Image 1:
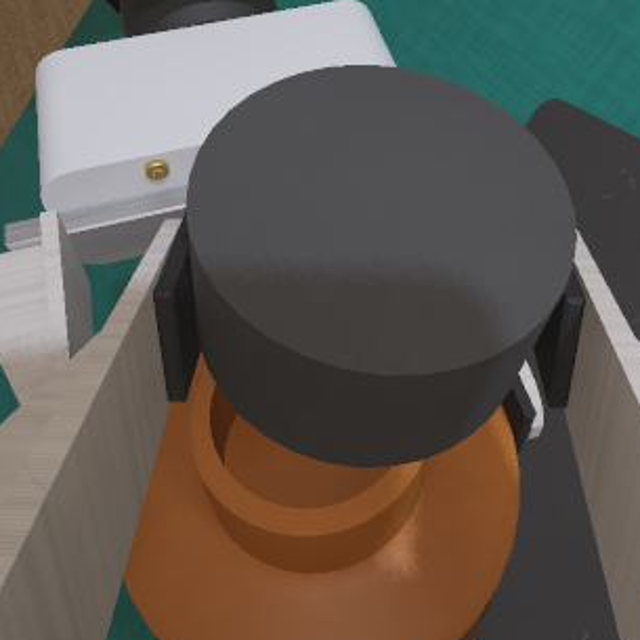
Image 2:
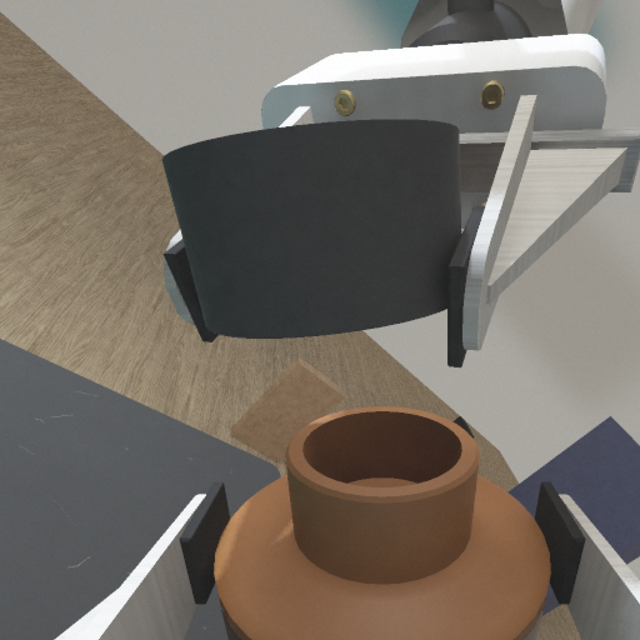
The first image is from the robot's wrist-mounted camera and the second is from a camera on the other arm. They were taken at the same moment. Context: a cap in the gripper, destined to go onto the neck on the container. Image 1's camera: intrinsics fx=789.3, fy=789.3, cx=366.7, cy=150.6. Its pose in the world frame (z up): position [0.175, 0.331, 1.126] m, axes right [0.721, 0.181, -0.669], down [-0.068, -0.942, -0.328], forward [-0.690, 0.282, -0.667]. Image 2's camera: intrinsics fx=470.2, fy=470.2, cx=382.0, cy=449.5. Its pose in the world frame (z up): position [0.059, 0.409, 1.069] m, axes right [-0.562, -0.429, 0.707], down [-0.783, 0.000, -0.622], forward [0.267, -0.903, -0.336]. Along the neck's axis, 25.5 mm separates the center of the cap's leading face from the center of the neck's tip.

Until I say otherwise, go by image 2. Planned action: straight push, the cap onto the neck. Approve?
Not yet. Swing the cap's rear end 6° to the right and 3° nearer to the camera, pivoting on its leading end. Shift the cap 7.7 mm to the right and 1.2 mm nearer to the camera. Then guide it straight on.

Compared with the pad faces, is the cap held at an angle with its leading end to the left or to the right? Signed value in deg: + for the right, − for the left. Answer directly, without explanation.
6
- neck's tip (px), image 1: (311, 404)
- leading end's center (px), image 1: (362, 304)
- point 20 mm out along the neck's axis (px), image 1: (304, 336)
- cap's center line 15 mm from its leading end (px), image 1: (376, 235)
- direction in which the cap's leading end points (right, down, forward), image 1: [-0.11, 0.67, 0.73]
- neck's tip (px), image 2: (382, 443)
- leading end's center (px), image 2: (335, 307)
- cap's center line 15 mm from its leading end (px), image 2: (321, 206)
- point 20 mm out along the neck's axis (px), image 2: (382, 341)
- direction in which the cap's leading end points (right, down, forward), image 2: [0.10, 0.89, 0.45]
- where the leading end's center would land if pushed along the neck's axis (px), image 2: (342, 441)
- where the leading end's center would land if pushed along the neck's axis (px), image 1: (362, 395)

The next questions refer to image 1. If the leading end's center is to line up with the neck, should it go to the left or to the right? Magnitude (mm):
left, 7.8 mm

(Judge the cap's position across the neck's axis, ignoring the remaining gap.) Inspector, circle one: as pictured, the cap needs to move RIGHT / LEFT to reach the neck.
Left
